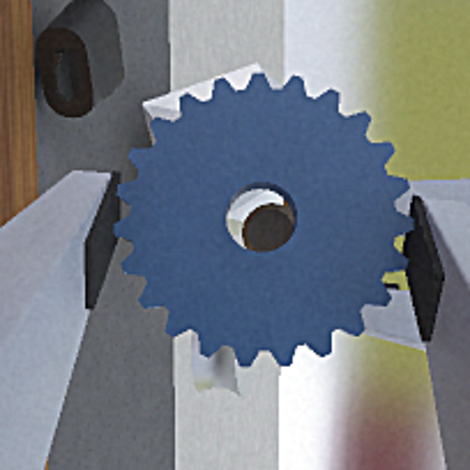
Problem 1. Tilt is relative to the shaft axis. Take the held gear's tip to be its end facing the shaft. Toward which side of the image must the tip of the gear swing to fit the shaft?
Right

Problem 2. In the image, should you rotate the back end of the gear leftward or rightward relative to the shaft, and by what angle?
Leftward, 11°

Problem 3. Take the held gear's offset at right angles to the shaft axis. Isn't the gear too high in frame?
Yes
